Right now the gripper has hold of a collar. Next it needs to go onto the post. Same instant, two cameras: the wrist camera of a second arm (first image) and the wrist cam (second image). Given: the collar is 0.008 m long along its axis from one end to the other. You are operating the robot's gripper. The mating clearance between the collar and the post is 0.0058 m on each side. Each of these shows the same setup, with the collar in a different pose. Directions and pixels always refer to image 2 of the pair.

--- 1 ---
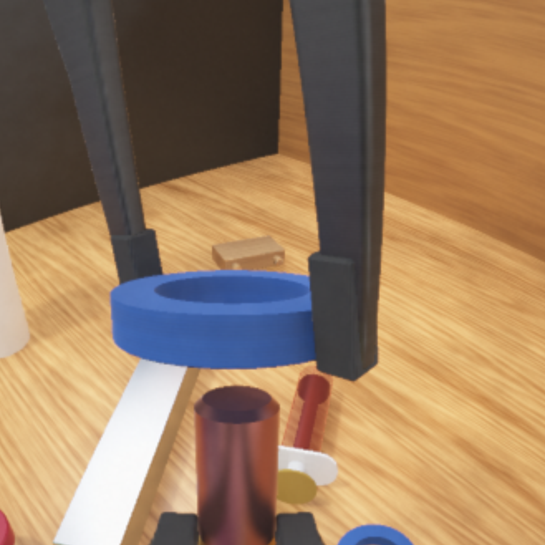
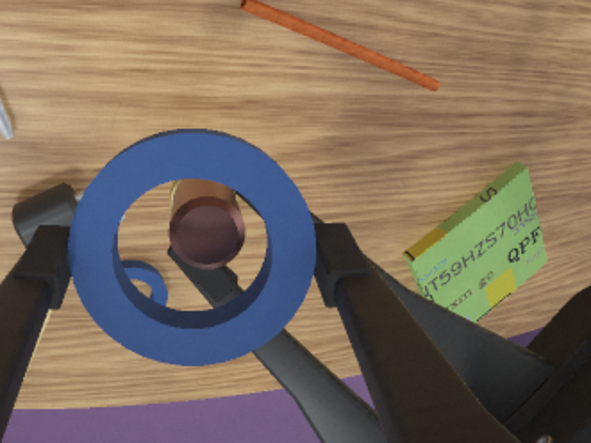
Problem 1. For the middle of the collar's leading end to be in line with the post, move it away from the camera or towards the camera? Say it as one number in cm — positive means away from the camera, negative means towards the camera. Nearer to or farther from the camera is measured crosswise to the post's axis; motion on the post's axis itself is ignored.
0.20
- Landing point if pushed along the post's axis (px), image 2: (192, 226)

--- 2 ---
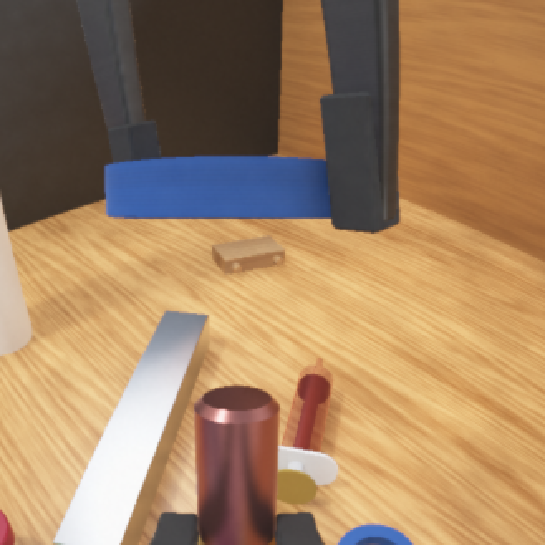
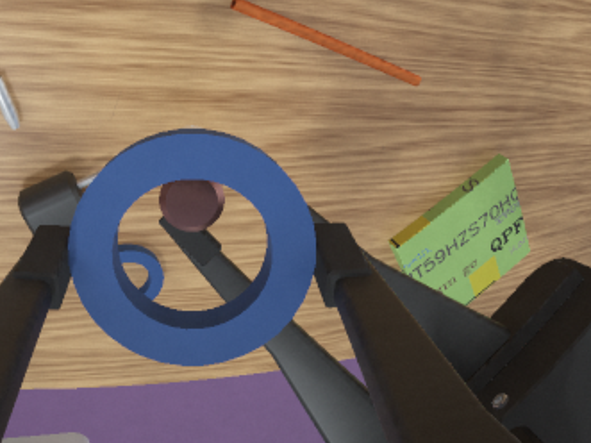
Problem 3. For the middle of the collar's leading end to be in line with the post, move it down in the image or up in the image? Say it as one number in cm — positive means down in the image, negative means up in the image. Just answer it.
0.00
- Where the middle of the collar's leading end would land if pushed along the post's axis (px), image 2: (191, 201)

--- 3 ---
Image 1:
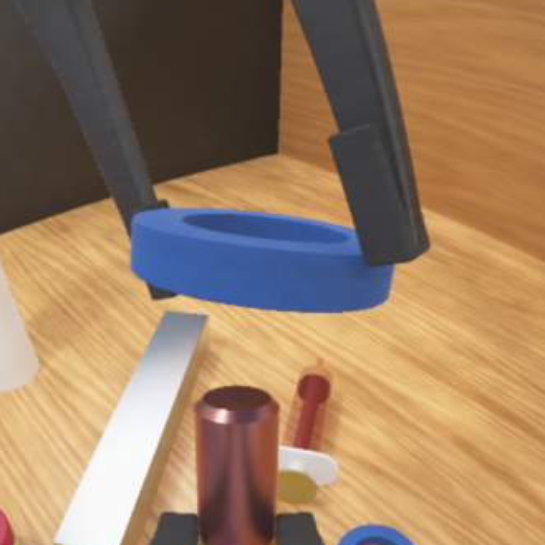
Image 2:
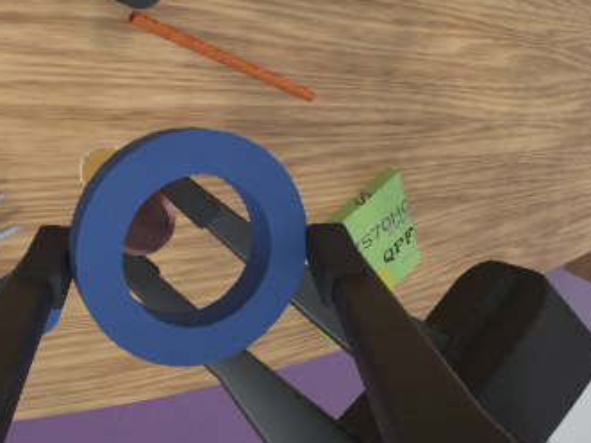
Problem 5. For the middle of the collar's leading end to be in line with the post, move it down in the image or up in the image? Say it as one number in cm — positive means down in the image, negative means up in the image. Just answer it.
0.13
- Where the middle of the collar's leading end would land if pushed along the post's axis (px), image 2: (160, 216)

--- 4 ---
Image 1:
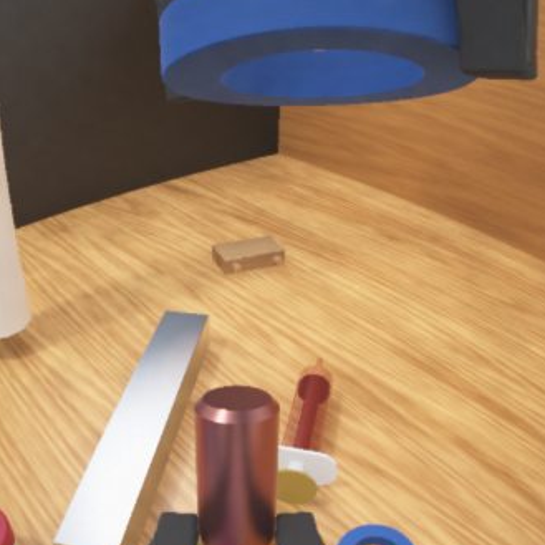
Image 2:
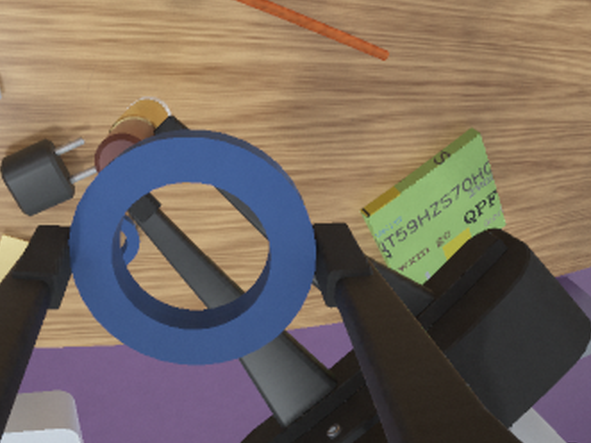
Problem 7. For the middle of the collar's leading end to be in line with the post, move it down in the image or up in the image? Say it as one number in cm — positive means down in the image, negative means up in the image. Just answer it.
-0.35
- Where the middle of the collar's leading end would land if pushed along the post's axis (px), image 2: (196, 176)
